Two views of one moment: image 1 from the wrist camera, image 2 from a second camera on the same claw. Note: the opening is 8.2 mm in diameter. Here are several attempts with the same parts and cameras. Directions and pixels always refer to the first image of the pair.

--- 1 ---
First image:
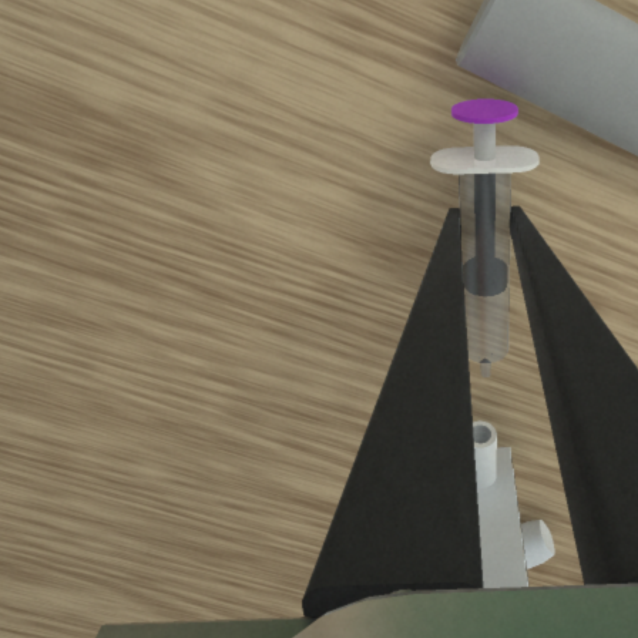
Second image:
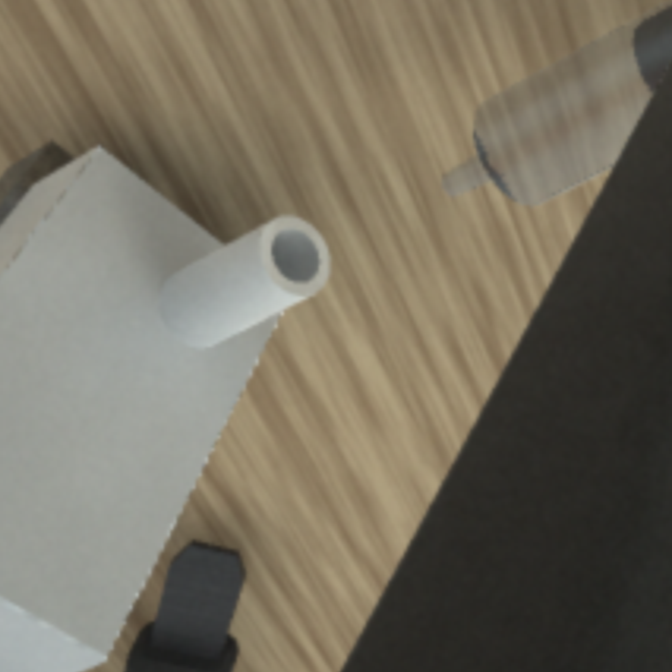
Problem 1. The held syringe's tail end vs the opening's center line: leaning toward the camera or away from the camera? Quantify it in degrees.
0.0 deg
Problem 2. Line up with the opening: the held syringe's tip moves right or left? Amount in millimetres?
Left, 2.0 mm
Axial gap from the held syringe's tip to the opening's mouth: 26.9 mm

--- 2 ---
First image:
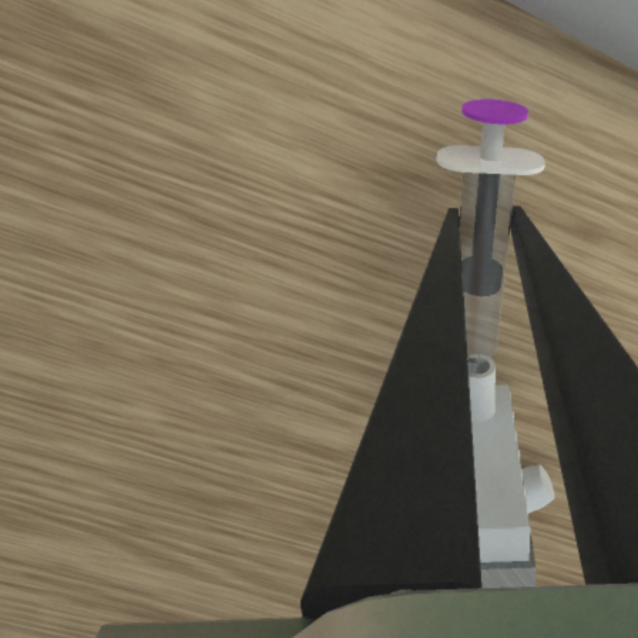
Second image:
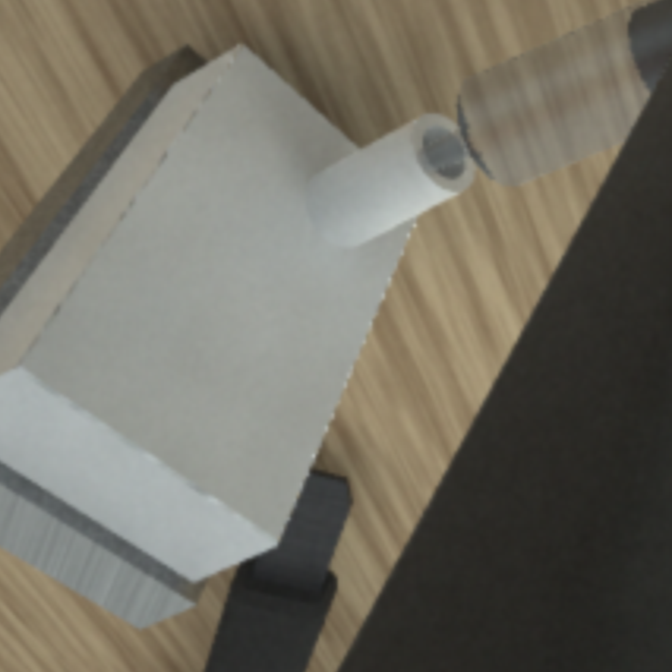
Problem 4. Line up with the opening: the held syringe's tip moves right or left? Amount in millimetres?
Right, 2.6 mm
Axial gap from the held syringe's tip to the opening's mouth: 1.4 mm

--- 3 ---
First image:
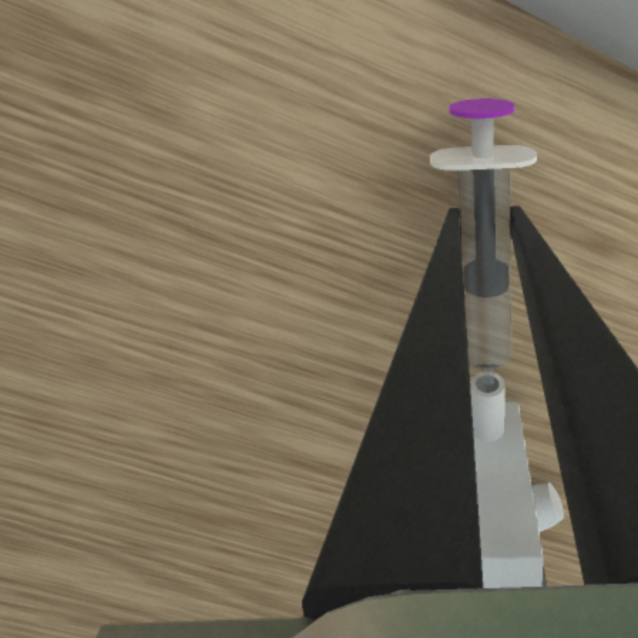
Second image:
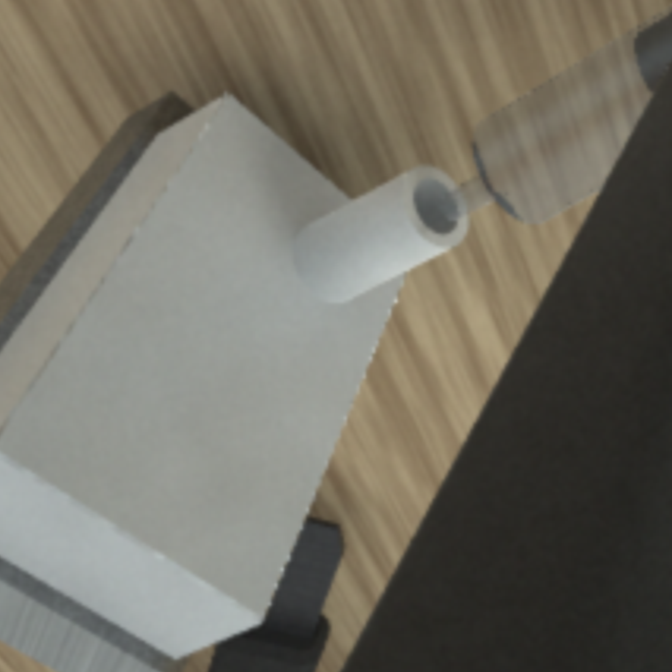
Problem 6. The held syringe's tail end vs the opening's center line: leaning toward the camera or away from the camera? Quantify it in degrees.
Away, 3.8 deg
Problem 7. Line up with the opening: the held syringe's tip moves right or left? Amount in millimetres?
Left, 0.5 mm
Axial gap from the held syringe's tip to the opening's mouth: 2.4 mm

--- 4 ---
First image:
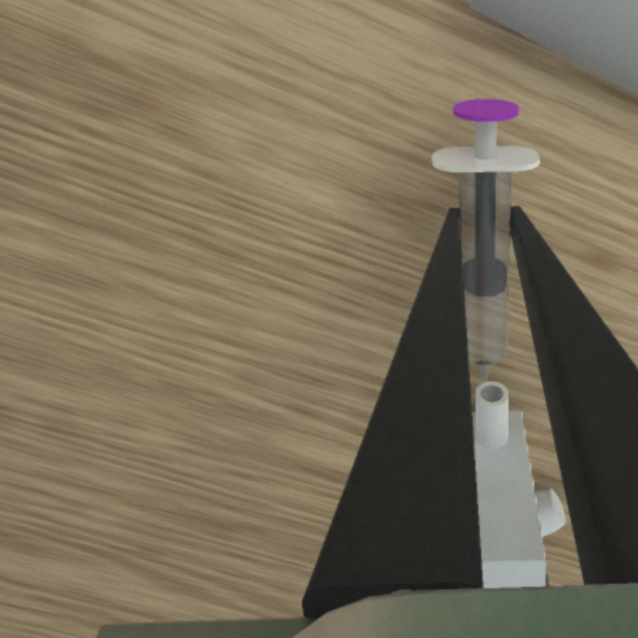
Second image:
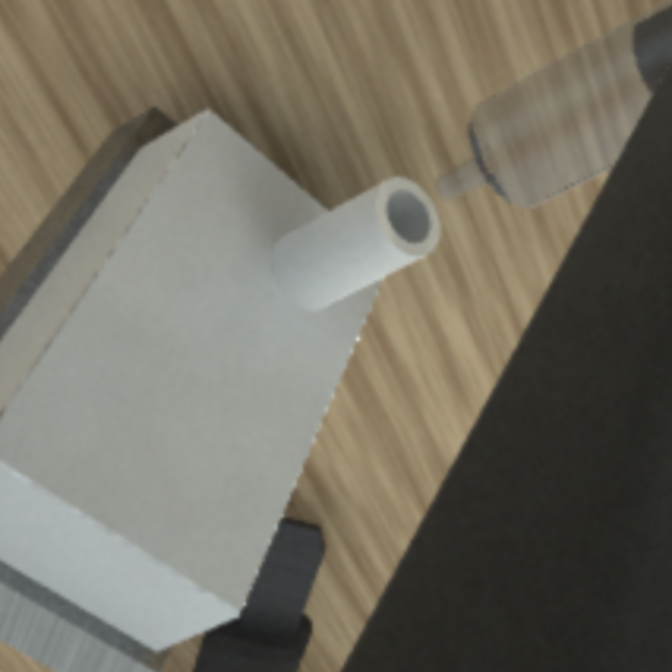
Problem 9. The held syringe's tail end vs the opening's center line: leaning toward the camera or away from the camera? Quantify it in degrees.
Away, 1.0 deg
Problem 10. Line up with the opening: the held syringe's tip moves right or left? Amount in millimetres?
Right, 3.0 mm
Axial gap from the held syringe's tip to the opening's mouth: 10.9 mm

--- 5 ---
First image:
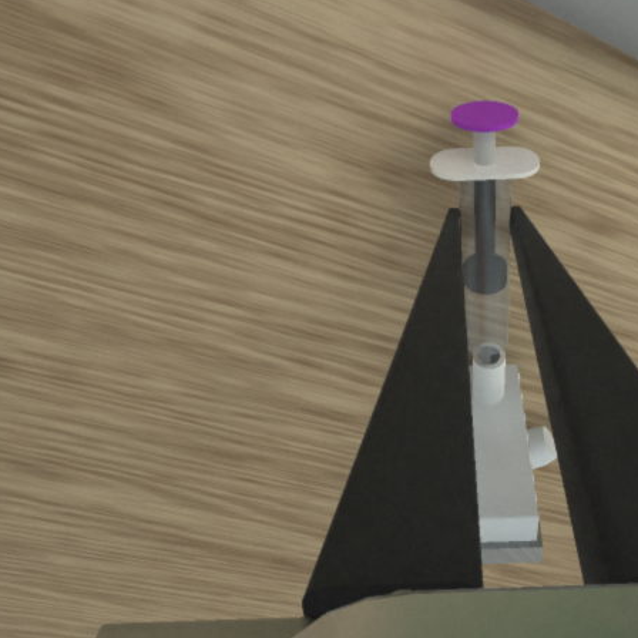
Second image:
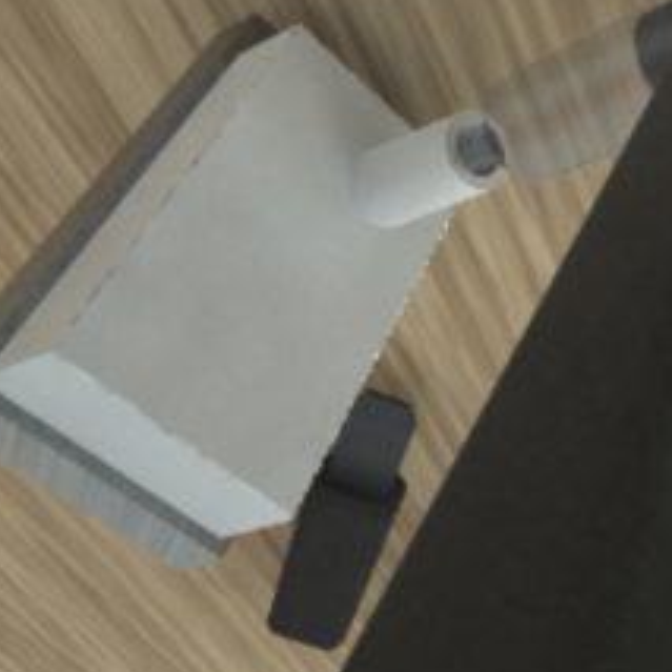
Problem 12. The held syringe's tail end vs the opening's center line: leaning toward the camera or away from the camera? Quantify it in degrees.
Away, 4.3 deg
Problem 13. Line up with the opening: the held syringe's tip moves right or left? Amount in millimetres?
Right, 1.3 mm
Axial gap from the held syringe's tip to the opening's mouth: 0.5 mm
